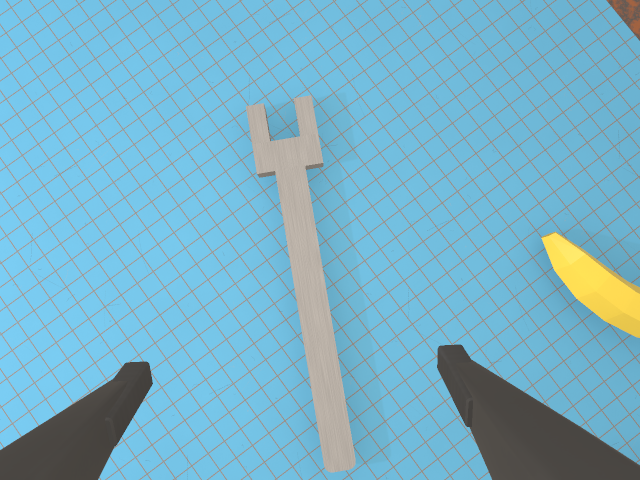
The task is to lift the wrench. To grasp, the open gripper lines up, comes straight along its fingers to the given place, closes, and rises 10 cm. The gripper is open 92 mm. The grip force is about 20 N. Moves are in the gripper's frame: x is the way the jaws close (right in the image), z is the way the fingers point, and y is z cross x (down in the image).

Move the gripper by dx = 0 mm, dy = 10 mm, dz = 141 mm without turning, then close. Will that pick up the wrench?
Yes

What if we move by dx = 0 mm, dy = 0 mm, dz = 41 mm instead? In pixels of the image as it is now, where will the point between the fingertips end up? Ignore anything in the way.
(298, 310)

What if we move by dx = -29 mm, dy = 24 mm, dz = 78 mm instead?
(247, 325)
